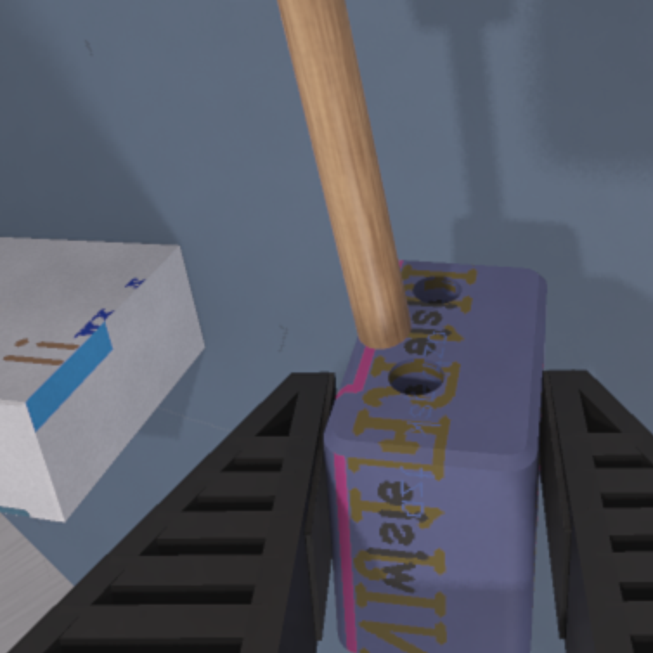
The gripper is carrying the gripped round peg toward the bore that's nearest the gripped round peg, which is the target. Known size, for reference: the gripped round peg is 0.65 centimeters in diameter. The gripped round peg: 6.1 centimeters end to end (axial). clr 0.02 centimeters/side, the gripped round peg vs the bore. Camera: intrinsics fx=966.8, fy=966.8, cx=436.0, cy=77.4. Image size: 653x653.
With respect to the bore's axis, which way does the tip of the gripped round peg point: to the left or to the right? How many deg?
right, 7.7°
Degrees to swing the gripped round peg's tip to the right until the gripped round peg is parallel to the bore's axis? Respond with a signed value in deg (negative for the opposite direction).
-7.7
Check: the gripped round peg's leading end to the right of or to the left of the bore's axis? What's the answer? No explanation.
left
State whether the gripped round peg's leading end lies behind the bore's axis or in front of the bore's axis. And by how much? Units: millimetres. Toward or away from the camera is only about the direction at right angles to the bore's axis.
in front, 1.1 mm
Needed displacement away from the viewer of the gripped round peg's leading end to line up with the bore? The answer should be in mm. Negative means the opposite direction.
+1.1
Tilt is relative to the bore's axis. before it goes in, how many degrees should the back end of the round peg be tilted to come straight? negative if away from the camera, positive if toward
-6.2°
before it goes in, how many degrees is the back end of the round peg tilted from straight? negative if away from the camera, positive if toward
+6.2°
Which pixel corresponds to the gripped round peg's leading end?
(384, 329)
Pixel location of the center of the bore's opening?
(416, 376)
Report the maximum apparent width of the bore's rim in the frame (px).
56 px
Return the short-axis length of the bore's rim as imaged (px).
37 px
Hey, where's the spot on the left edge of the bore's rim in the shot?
(388, 377)
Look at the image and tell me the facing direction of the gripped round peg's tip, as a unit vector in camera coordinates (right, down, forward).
[0.14, 0.87, 0.47]
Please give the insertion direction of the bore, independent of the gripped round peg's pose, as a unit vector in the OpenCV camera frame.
[0.01, 0.93, 0.37]
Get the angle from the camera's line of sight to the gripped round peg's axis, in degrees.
48.1°
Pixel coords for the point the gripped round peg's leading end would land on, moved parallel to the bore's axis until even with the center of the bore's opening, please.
(386, 383)
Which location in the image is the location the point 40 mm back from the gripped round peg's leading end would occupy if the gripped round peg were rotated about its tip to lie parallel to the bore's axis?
(372, 12)
